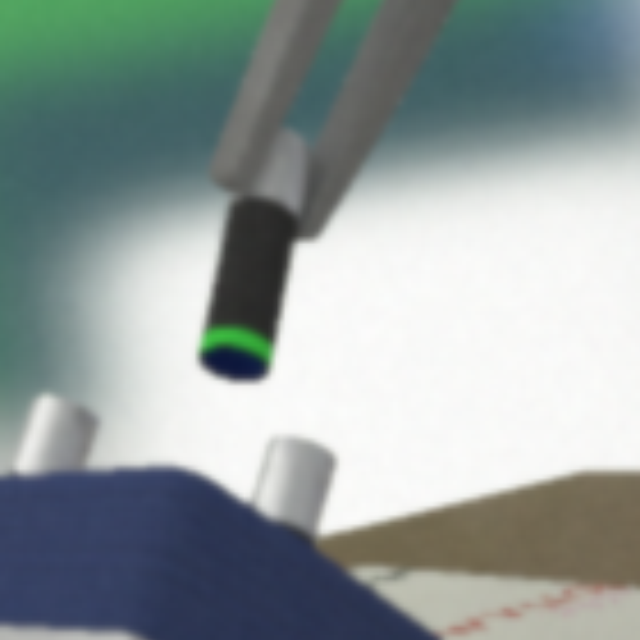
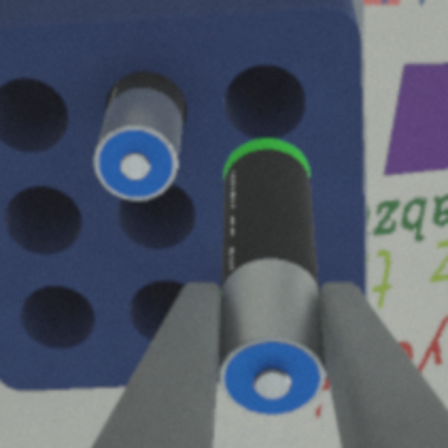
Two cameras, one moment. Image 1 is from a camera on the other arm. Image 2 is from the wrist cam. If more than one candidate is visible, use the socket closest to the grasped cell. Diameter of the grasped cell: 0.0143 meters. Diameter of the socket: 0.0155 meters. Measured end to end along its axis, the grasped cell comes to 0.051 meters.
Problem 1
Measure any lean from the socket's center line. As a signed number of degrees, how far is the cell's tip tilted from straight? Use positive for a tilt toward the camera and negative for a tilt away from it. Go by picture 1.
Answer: +5°
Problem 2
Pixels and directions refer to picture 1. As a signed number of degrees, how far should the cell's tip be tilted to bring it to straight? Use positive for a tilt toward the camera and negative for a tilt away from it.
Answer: -5°
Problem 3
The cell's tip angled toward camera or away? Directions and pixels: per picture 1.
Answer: toward
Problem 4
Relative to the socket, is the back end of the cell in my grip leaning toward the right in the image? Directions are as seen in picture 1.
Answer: No
